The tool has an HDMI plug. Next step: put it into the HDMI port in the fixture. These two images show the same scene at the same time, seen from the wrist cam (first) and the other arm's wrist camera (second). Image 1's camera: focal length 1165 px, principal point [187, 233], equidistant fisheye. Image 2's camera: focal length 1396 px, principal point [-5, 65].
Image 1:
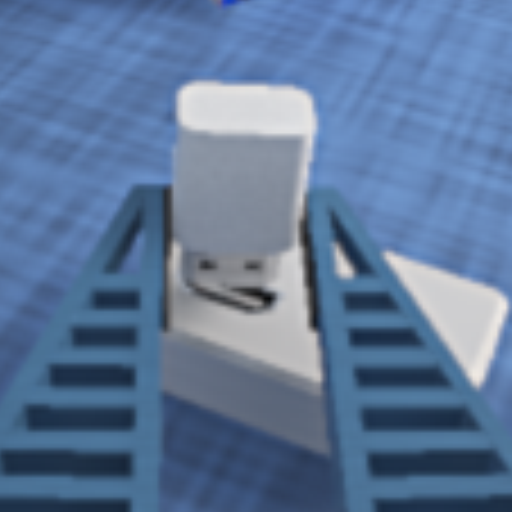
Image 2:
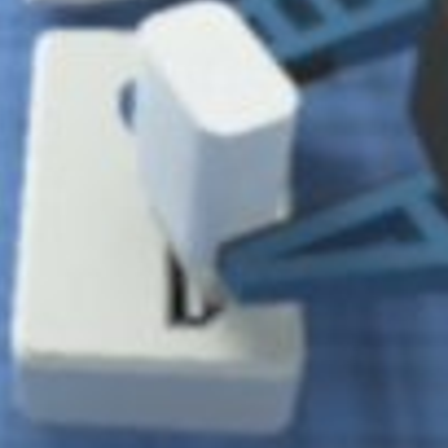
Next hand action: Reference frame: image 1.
Roll the HDMI plug 27° clockwise, as seen from its tail end. Then slide it straight in.
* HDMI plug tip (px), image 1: [227, 276]
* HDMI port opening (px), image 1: [226, 288]
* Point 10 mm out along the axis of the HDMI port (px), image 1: [230, 237]
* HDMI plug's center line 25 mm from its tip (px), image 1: [243, 137]
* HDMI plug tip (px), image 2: [196, 254]
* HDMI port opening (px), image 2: [194, 268]
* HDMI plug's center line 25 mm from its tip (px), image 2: [212, 98]
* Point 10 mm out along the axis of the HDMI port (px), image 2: [200, 214]
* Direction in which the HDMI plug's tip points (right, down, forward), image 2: [0.04, 0.70, 0.71]
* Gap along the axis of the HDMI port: 2.5 mm
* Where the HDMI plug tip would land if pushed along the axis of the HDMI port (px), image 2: [194, 267]
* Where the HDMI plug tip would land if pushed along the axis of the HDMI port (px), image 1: [226, 288]
